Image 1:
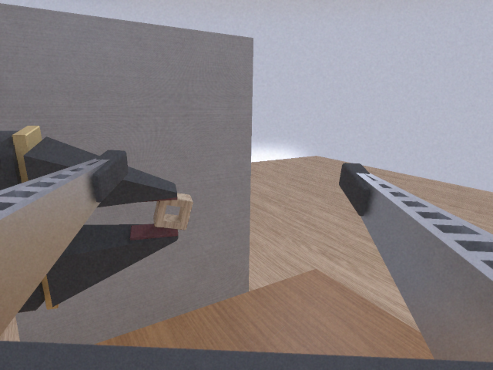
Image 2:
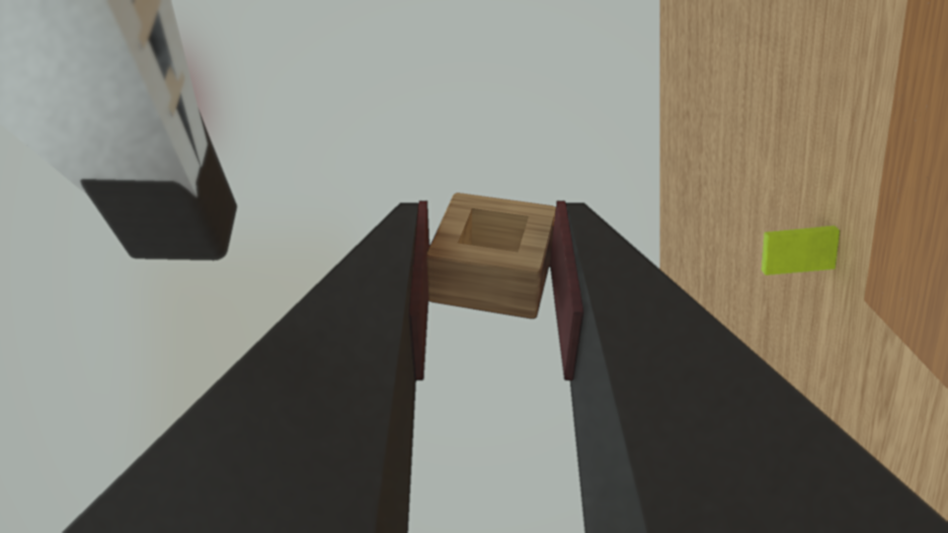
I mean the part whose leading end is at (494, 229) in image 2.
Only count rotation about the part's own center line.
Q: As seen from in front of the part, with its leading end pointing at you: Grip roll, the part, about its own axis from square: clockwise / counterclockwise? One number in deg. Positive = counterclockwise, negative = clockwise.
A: -14

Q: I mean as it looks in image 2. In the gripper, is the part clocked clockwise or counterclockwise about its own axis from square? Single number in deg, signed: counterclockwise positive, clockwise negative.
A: -14

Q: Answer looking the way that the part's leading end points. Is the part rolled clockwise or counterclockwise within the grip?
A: Counterclockwise

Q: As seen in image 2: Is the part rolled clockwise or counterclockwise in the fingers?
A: Clockwise
